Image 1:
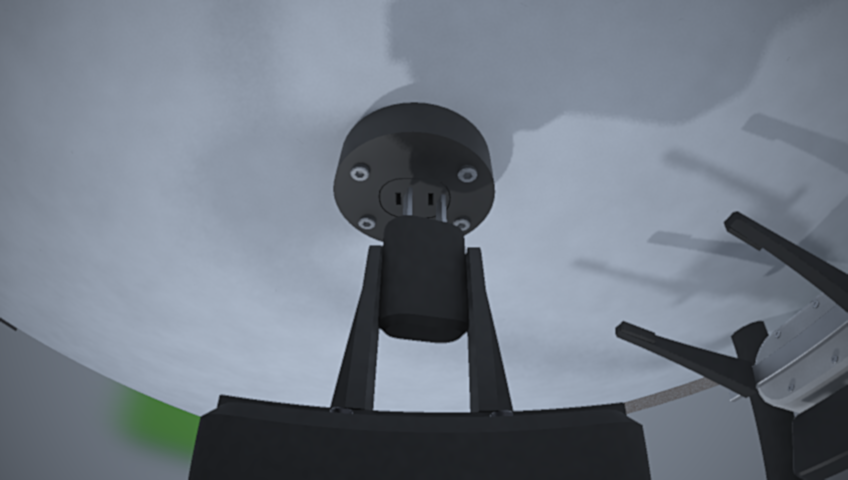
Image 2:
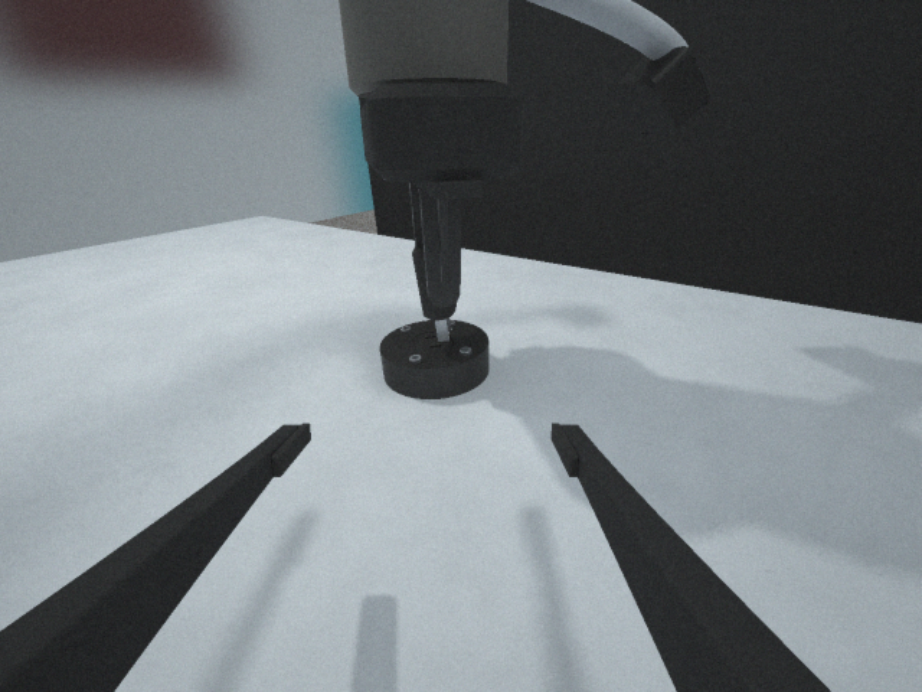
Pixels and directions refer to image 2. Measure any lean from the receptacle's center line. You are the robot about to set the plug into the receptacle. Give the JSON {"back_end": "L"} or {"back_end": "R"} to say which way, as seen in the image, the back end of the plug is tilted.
{"back_end": "L"}

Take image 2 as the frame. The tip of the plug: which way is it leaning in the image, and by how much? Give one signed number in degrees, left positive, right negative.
-5°

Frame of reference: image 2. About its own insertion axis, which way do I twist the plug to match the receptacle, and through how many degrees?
Counterclockwise, through 18 degrees.

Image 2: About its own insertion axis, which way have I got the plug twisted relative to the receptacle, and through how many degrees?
Clockwise, through 18 degrees.

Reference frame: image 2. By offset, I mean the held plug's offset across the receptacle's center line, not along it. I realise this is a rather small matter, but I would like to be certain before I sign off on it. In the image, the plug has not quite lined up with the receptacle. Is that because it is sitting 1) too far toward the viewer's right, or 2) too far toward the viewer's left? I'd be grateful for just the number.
1

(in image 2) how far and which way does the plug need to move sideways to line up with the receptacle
7.2 mm left

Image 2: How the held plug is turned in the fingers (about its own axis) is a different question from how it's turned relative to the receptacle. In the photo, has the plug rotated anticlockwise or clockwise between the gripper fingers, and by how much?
It has rotated 18° clockwise between the fingers.

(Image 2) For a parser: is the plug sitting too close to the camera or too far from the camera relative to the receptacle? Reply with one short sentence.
It is too close to the camera.

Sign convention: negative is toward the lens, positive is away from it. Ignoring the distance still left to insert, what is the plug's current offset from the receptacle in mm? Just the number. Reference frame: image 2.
-2.7

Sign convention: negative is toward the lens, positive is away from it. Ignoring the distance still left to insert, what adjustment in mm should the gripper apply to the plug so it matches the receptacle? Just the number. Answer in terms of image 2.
2.7
